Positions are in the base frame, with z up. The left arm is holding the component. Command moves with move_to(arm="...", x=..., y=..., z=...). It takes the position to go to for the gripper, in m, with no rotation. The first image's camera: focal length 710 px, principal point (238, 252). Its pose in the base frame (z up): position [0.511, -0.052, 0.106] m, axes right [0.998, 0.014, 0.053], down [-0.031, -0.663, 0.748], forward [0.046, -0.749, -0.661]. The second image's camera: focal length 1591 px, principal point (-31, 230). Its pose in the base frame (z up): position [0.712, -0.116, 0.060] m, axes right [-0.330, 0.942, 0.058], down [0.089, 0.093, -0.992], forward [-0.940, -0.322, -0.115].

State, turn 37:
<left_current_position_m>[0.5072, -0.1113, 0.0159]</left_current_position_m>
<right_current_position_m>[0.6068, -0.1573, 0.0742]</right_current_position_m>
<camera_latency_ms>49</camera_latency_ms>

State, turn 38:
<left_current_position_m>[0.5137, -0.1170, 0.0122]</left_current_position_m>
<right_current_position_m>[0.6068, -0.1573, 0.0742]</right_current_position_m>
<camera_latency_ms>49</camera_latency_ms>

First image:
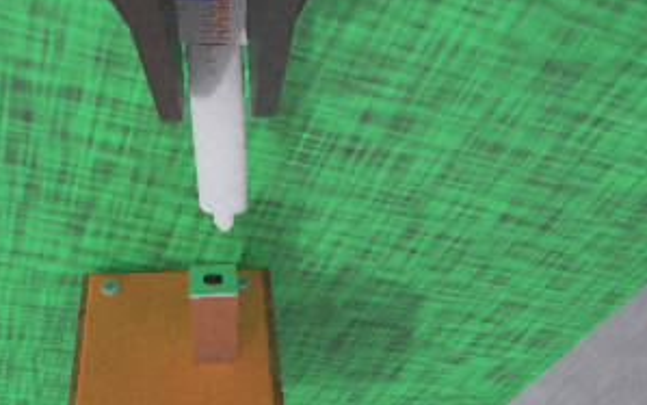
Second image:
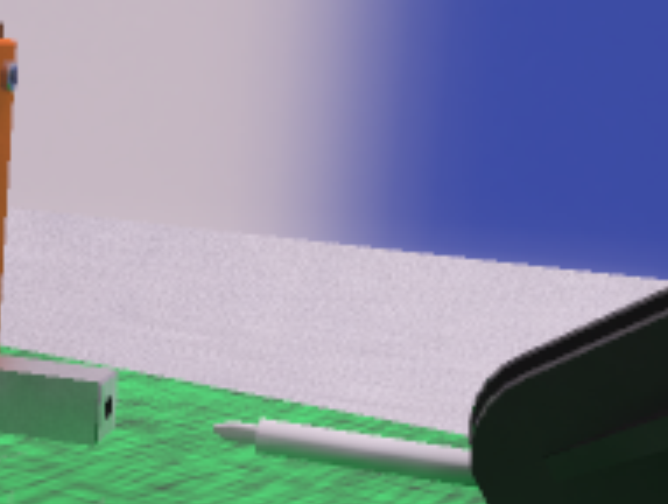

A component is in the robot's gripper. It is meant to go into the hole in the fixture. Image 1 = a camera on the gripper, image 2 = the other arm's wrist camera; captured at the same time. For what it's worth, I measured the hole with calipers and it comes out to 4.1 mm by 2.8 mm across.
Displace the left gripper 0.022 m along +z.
move_to(arm="left", x=0.5137, y=-0.1170, z=0.0342)

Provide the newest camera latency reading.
49 ms
